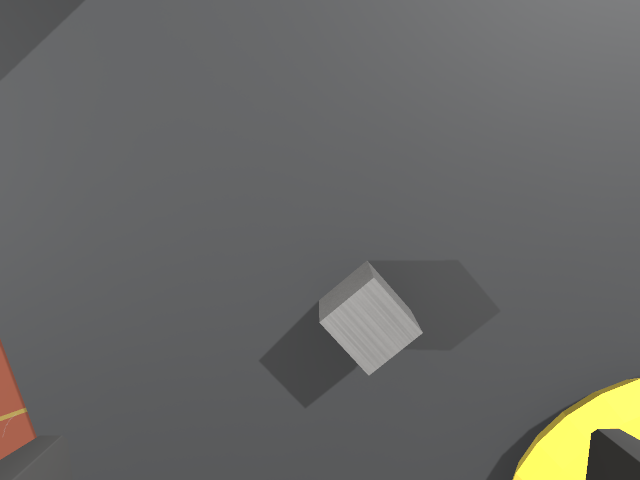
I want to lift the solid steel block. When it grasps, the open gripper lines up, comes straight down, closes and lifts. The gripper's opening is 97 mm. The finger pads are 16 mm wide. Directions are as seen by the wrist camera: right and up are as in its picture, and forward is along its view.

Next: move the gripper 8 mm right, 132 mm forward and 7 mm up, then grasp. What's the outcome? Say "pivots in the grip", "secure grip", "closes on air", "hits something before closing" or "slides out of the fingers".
secure grip

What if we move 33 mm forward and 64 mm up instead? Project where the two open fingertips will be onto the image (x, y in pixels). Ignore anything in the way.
(134, 157) and (519, 155)

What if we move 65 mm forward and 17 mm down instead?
(172, 429) and (479, 425)
